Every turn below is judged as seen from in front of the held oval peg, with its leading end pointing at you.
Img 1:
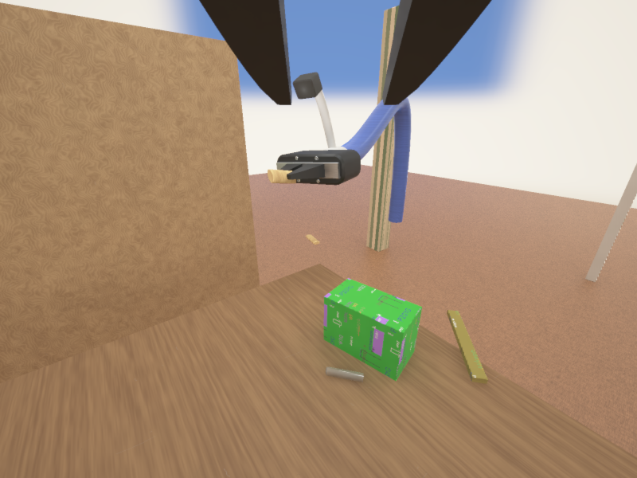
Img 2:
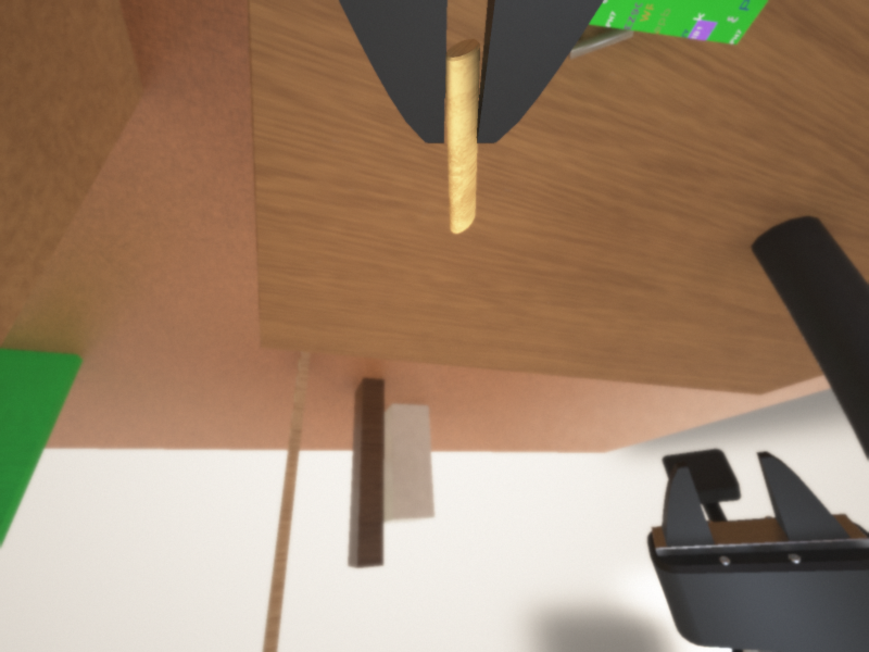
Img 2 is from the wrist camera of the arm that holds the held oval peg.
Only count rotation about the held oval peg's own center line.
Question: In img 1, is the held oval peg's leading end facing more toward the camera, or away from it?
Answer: Toward

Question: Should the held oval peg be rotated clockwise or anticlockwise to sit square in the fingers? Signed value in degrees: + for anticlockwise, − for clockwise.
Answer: -21

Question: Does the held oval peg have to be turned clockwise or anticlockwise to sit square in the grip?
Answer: Clockwise
